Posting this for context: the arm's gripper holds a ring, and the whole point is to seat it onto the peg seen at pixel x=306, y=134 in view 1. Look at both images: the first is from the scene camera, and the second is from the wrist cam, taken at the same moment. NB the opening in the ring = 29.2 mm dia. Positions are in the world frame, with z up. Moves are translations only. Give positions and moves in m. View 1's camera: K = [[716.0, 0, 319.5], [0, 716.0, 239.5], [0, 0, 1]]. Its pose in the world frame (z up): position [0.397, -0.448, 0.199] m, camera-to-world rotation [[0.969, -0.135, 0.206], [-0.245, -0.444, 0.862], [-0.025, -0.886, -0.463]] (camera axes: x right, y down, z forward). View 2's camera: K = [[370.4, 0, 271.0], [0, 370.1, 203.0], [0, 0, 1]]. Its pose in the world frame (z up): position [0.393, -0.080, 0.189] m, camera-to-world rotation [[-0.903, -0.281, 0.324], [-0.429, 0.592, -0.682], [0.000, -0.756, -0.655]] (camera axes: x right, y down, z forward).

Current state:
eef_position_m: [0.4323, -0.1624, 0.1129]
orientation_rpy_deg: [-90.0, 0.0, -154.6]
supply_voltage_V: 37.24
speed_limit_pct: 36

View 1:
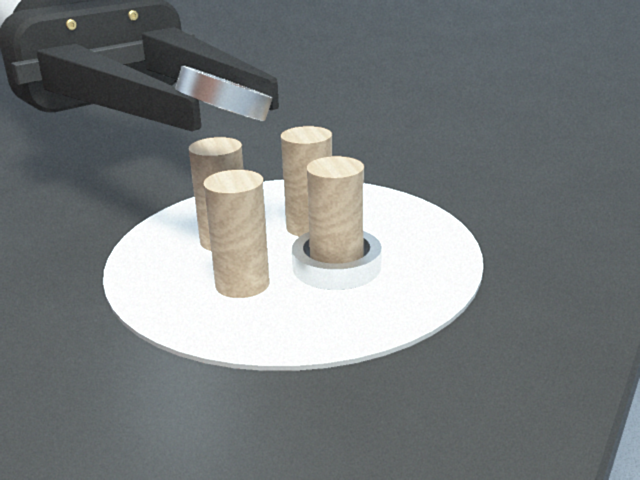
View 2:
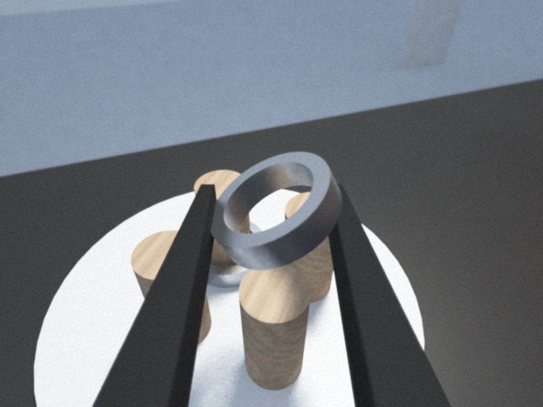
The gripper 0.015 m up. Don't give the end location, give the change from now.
[0.0000, 0.0000, 0.0150]
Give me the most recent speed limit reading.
36%
